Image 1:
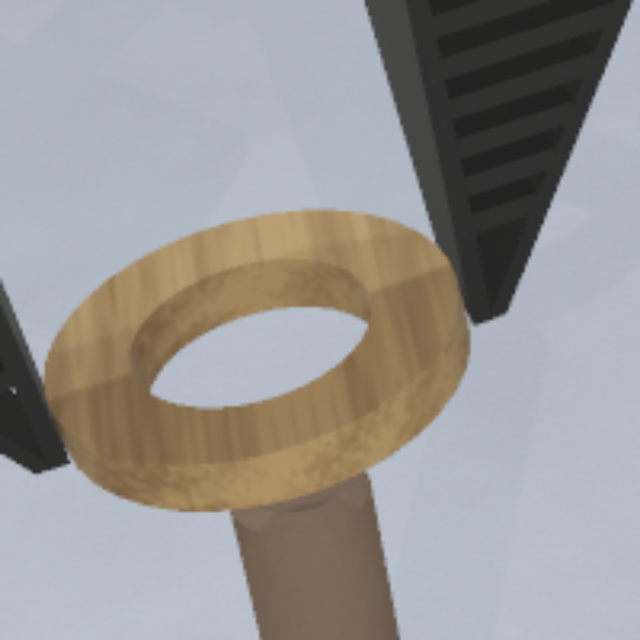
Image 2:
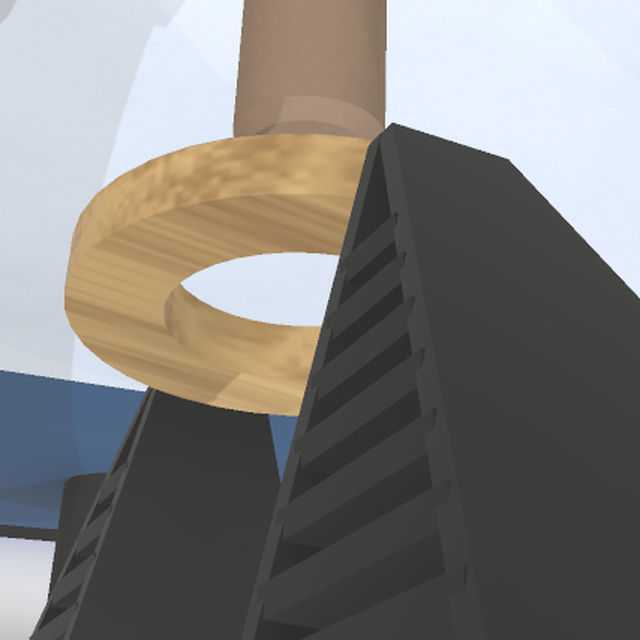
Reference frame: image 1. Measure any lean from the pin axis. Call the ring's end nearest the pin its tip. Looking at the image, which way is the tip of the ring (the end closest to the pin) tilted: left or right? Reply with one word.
right
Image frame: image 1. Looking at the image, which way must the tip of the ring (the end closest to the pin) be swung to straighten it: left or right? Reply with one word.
left
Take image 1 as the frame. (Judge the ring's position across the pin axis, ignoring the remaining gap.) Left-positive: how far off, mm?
0.9 mm
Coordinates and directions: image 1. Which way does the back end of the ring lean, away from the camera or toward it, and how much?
Toward the camera, 2 degrees.
